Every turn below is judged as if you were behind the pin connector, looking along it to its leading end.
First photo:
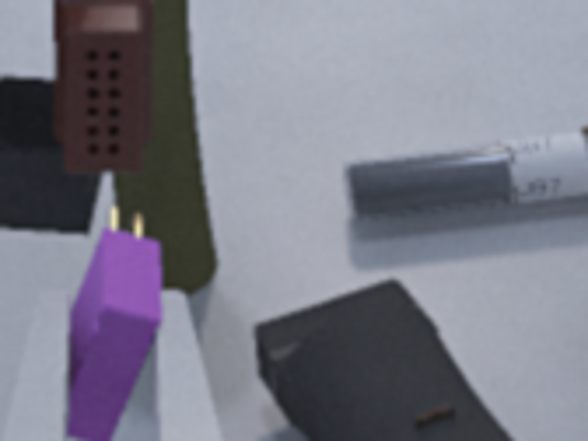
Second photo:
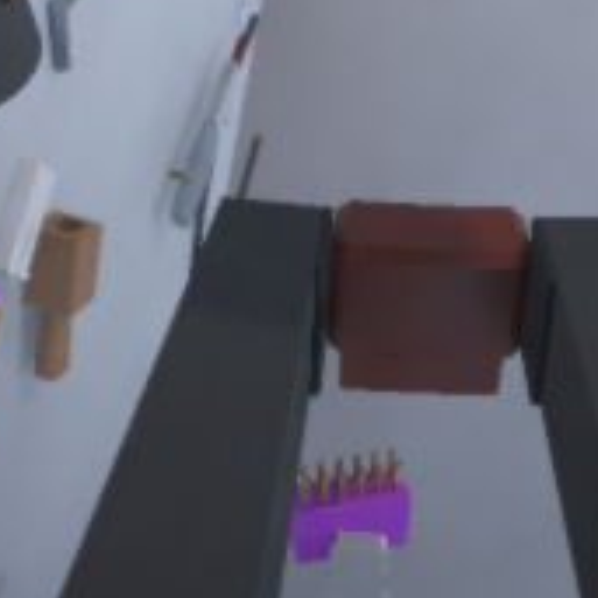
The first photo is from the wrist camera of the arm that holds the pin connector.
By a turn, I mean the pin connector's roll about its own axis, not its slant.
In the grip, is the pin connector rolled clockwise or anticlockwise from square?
clockwise
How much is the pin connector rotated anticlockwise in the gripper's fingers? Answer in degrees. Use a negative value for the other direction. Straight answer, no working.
-19
